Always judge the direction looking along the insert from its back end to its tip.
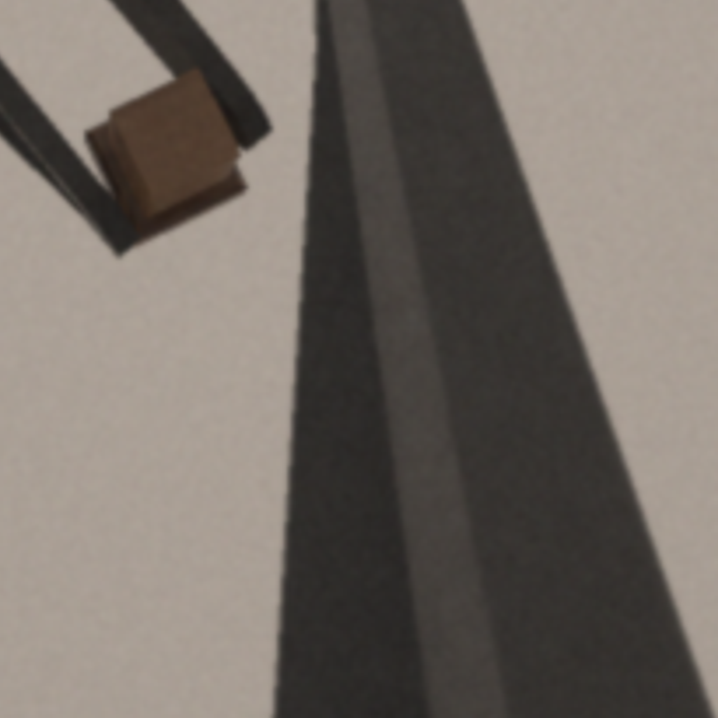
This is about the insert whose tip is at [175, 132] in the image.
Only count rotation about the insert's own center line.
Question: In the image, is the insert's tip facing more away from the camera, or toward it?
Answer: Toward
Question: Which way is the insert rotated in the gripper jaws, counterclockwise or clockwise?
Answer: Counterclockwise
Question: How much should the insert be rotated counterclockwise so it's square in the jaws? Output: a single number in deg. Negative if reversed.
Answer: -13
